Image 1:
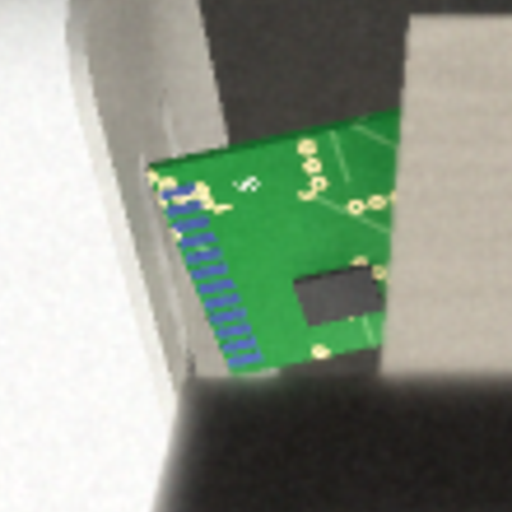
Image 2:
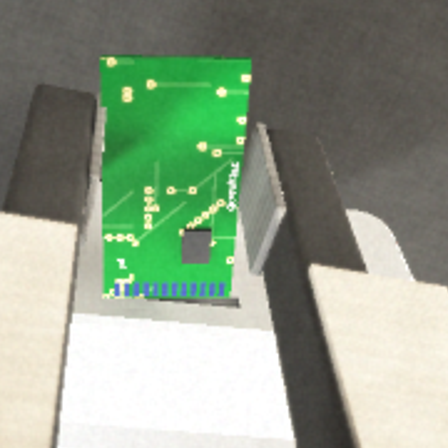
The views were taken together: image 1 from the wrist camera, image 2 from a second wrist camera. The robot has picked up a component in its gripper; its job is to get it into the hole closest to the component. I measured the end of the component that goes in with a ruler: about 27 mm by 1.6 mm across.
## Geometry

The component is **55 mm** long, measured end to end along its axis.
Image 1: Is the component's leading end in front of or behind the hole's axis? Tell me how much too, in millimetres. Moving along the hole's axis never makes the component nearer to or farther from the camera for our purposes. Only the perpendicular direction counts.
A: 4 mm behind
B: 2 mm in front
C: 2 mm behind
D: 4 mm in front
D
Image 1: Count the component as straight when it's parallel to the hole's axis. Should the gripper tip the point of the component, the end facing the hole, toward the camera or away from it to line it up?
Toward the camera
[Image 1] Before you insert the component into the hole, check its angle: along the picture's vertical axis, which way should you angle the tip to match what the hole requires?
Up
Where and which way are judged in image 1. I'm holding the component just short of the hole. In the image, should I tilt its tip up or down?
Up
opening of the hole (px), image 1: [167, 278]
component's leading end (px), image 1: [191, 275]
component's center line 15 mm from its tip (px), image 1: [333, 243]
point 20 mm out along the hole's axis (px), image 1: [355, 260]
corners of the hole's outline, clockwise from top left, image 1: [141, 155], [196, 370], [192, 390], [135, 173]
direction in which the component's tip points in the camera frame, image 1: [-0.98, 0.22, 0.03]
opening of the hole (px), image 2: [176, 296]
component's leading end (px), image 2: [167, 295]
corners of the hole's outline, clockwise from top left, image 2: [111, 285], [238, 297], [240, 308], [111, 295]
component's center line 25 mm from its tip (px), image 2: [170, 197]
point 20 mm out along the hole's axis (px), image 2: [191, 225]
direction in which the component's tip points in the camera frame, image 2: [-0.03, 0.88, 0.48]
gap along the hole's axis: 4 mm
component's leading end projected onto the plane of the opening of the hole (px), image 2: [164, 307]
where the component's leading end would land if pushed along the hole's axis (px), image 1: [156, 278]
